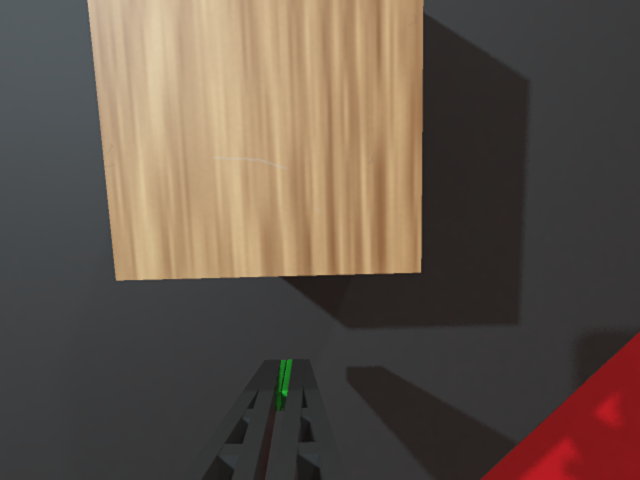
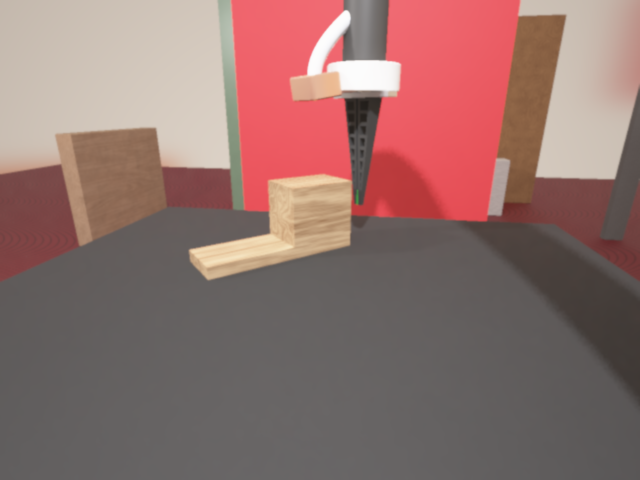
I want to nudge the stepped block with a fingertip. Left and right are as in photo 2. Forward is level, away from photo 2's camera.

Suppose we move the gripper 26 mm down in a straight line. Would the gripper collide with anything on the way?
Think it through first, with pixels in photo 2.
Path of the gripper's tip: [358, 204] to [357, 225]
Height above the table: 37 mm to 10 mm
Nothing is in the way.
Answer: No
